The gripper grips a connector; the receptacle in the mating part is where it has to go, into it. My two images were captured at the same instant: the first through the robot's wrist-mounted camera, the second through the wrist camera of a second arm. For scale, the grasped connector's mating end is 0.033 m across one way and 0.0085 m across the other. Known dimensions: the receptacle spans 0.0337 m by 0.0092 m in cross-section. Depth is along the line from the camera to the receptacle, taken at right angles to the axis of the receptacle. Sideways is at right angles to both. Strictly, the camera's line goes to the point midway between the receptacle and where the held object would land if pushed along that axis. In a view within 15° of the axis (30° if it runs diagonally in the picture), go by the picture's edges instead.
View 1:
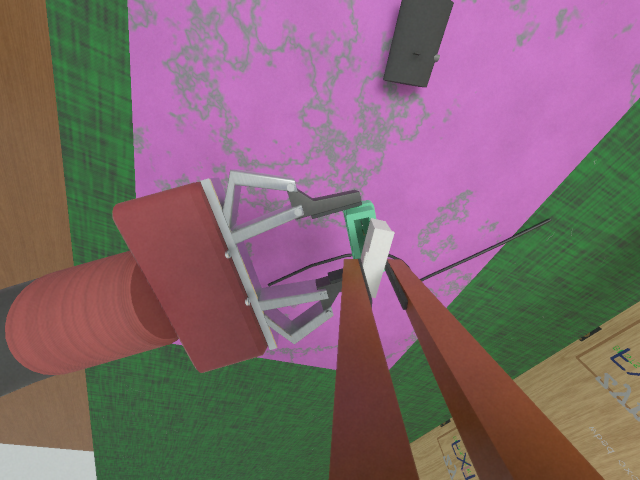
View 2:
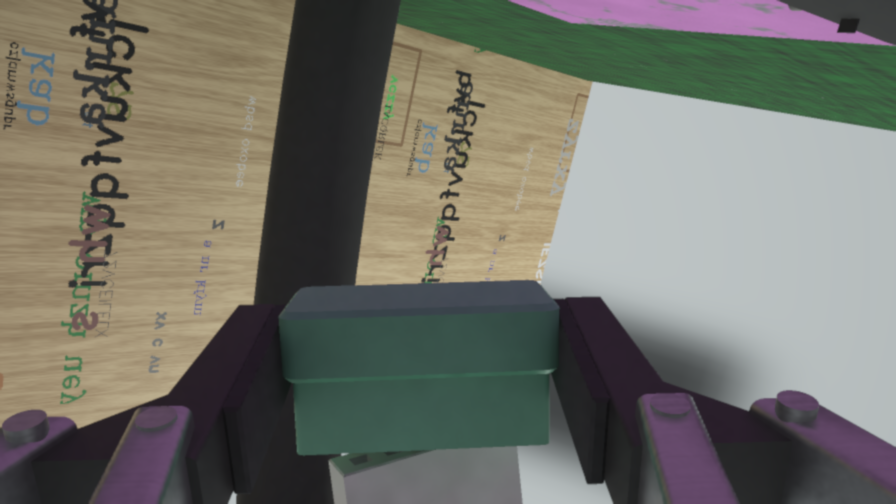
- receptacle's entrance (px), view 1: (366, 244)
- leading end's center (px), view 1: (370, 246)
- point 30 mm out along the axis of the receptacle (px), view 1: (373, 267)
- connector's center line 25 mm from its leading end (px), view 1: (374, 261)
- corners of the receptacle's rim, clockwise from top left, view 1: (353, 220), (369, 217), (378, 267), (363, 269)
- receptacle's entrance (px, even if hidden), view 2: (423, 428)
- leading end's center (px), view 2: (424, 441)
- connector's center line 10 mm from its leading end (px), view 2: (430, 493)
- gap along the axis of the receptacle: 3.5 mm
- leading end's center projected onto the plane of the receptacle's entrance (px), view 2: (423, 422)
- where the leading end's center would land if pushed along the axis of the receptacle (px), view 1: (370, 243)

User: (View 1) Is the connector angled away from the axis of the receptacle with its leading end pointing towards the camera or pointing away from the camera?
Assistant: away

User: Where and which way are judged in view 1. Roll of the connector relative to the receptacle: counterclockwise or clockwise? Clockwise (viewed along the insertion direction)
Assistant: clockwise

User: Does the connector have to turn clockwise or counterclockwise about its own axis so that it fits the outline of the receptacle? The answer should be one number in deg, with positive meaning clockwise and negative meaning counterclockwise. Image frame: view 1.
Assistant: -24

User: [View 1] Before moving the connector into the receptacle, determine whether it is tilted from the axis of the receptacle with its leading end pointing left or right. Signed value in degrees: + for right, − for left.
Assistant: 3

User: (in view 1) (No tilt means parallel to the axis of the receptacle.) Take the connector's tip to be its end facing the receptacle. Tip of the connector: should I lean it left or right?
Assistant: Left.

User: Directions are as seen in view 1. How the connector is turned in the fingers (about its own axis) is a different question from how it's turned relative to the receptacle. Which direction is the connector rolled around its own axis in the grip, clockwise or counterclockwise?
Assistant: clockwise
